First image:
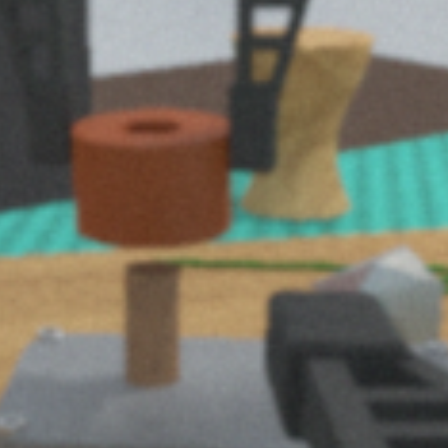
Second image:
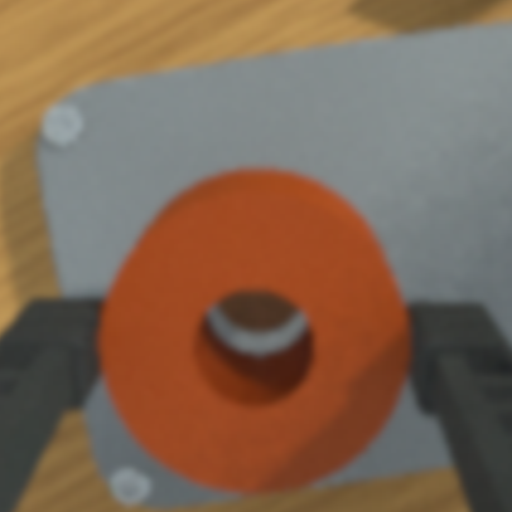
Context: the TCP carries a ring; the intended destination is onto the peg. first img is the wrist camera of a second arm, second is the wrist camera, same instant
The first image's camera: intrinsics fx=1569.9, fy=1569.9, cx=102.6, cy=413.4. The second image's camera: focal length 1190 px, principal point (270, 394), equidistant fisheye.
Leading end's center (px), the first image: (153, 226)
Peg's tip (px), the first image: (152, 267)
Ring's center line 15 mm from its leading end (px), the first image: (152, 159)
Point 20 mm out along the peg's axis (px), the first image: (153, 178)
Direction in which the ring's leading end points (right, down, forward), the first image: [0.03, 0.92, 0.40]
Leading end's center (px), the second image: (258, 302)
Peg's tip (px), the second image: (259, 288)
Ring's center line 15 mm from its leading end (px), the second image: (255, 332)
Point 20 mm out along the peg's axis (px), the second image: (258, 320)
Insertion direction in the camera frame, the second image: [0.00, -0.27, 0.96]
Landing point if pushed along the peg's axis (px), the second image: (259, 288)
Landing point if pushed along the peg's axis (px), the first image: (152, 267)
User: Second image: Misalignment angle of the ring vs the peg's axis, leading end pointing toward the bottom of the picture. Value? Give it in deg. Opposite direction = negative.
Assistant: -2
